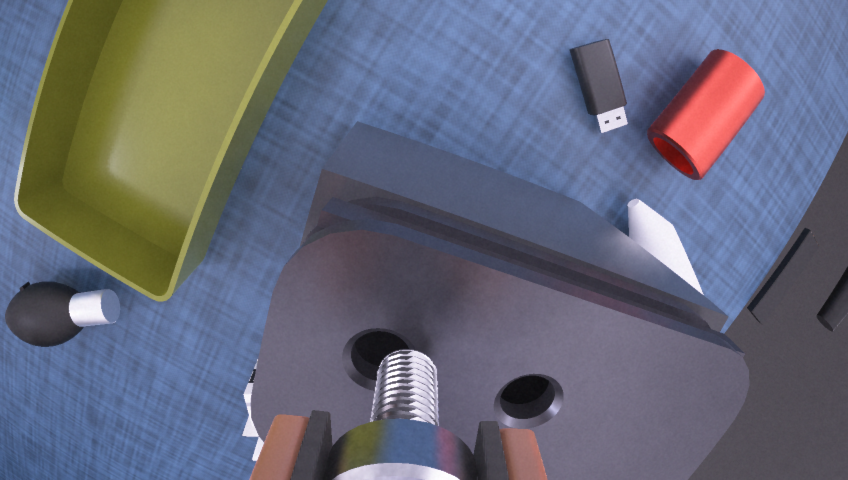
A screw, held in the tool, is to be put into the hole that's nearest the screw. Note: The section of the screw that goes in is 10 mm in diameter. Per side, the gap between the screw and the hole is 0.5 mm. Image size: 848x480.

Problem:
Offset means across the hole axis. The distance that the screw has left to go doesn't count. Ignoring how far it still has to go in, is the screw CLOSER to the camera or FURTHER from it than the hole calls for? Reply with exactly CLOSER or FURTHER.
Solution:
CLOSER
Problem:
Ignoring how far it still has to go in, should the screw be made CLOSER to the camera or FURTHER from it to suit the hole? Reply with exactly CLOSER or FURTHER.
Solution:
FURTHER
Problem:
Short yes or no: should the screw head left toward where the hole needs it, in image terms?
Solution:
Yes
